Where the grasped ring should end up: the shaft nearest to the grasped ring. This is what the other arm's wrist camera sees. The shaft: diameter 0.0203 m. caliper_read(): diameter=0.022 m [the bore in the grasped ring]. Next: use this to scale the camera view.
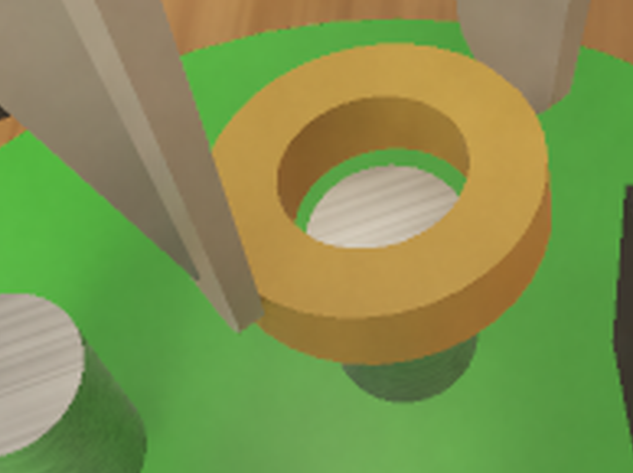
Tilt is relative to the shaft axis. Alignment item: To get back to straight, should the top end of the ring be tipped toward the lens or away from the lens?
The top end should be tipped 9.0° toward the lens.

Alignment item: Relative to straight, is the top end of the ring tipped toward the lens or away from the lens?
The top end is tipped 9.0° away from the lens.

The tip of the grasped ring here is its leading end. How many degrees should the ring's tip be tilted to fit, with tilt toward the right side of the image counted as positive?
-2.4°

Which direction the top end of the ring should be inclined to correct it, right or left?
It should be inclined to the right.
